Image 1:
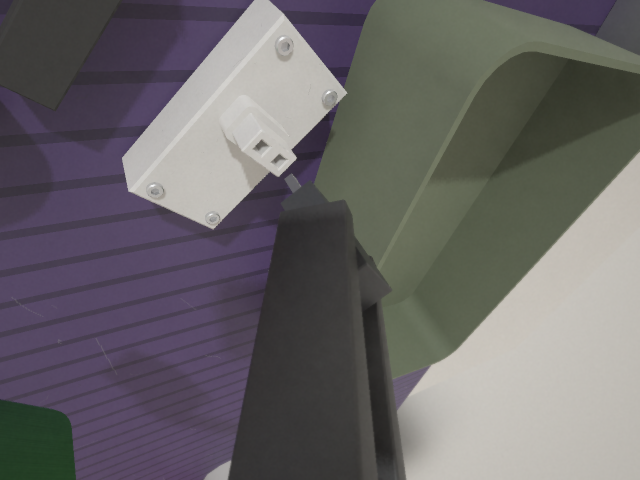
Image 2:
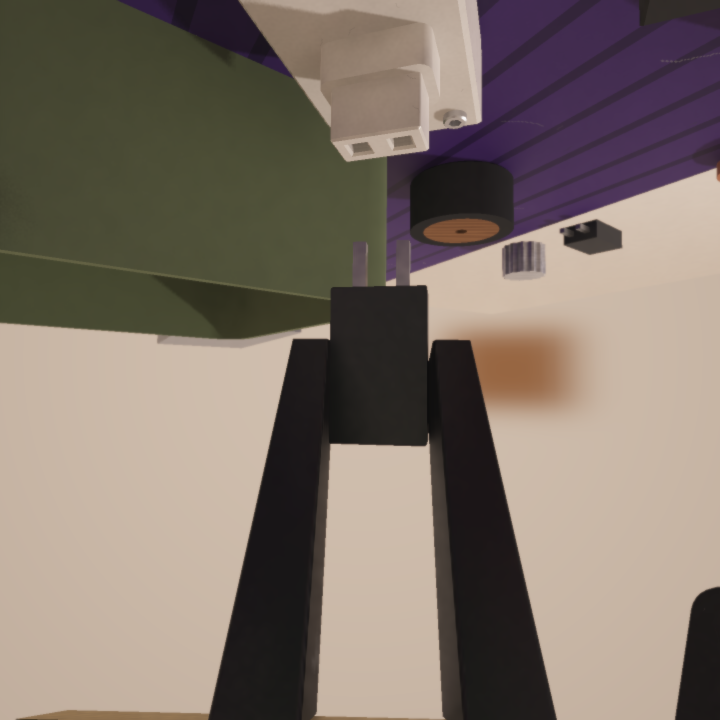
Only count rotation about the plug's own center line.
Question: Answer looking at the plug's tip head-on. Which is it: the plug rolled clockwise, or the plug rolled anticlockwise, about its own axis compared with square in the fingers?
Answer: clockwise
